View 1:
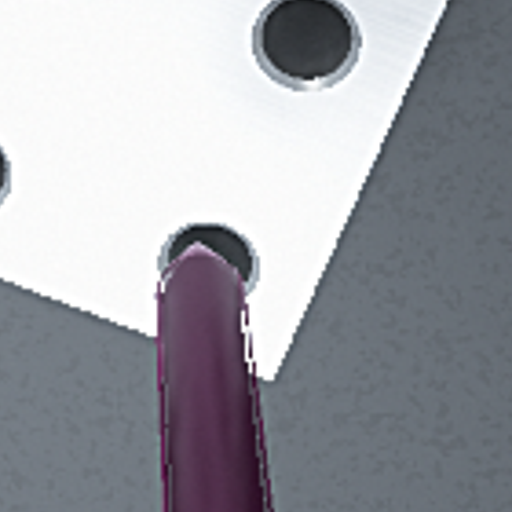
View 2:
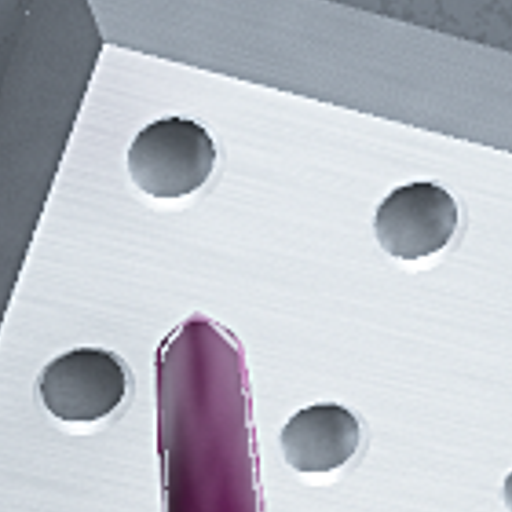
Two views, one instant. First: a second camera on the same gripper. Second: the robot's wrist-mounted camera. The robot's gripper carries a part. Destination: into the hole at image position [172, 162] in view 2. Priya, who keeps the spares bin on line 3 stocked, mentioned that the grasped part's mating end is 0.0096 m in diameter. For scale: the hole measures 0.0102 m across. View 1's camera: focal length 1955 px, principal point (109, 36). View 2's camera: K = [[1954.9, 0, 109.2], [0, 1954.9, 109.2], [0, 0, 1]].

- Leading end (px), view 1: (197, 253)
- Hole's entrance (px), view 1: (208, 266)
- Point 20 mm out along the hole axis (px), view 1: (190, 356)
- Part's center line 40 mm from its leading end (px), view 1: (215, 476)
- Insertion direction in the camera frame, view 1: [0.15, -0.38, 0.91]
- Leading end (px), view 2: (197, 320)
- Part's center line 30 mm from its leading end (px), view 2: (210, 478)
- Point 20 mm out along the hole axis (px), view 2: (206, 244)
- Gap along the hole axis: 16.7 mm
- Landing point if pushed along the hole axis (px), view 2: (170, 248)
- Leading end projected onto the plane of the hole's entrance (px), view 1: (212, 183)
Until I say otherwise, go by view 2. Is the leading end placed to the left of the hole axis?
Yes
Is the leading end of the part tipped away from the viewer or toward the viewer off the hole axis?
Away
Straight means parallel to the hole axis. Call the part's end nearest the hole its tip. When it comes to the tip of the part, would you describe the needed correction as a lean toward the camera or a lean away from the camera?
Toward
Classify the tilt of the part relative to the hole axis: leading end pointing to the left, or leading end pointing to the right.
Right
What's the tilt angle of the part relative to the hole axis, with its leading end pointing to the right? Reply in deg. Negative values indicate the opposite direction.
+8
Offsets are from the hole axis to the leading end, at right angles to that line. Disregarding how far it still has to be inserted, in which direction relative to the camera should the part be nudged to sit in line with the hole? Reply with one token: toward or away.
toward
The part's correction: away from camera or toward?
Toward the camera.
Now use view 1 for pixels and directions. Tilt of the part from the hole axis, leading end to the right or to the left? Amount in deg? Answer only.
Left, 8 degrees
